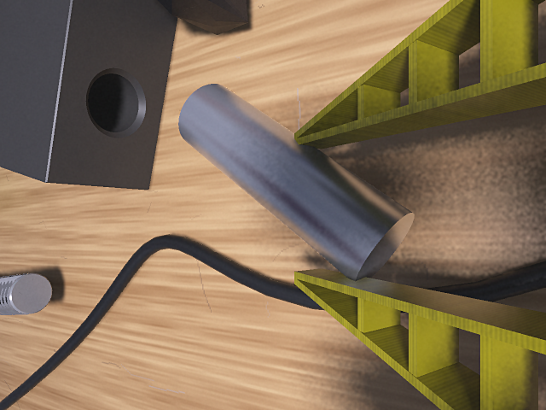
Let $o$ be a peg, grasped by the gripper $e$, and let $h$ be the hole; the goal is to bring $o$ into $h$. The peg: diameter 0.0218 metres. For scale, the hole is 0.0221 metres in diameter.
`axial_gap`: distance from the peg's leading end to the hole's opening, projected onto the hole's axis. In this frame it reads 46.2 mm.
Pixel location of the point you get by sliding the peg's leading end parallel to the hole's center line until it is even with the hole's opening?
(118, 104)
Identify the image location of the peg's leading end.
(207, 116)
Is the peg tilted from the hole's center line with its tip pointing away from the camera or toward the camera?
away
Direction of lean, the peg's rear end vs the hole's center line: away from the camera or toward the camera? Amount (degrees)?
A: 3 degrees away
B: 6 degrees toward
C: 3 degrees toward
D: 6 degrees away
B
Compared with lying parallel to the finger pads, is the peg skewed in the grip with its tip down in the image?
no
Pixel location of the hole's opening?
(118, 104)
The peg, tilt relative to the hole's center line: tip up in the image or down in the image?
up
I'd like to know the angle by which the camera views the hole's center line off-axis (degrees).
36 degrees
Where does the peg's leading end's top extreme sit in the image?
(218, 84)
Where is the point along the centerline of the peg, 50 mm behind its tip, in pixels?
(320, 201)
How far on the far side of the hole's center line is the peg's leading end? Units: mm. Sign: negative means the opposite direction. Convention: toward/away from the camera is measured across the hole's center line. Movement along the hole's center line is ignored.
0
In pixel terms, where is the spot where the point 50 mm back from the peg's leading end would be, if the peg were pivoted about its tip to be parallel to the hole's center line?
(350, 134)
